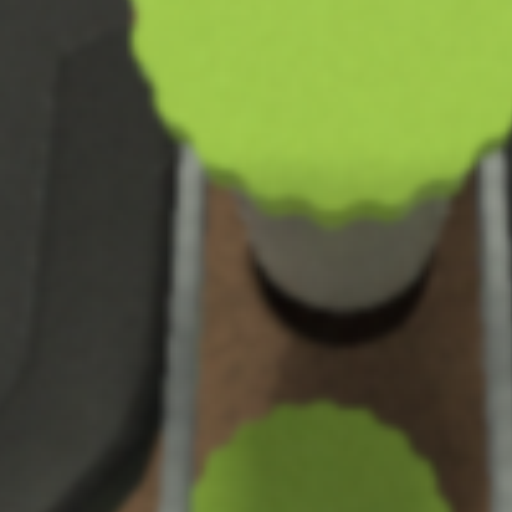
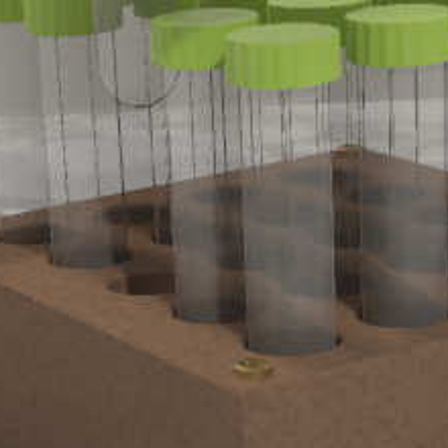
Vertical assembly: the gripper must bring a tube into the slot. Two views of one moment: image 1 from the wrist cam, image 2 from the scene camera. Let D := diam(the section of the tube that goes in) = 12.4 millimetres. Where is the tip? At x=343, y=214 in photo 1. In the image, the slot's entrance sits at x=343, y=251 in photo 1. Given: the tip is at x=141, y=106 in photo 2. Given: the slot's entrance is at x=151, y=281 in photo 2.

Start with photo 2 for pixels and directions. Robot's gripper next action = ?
It's lined up and straight, so slide it straight in.
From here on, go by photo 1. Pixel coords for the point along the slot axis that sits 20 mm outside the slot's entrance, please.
x=344, y=224
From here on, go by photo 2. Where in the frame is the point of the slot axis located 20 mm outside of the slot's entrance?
x=143, y=156
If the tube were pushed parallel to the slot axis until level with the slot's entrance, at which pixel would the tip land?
x=151, y=282
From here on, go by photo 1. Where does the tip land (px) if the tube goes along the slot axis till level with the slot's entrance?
x=341, y=253
